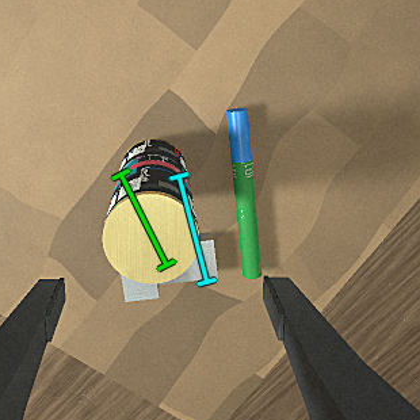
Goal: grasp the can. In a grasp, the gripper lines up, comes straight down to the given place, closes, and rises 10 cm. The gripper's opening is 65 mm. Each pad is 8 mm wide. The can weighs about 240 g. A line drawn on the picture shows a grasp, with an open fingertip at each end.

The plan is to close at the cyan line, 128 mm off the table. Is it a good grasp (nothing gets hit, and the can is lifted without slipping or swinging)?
No
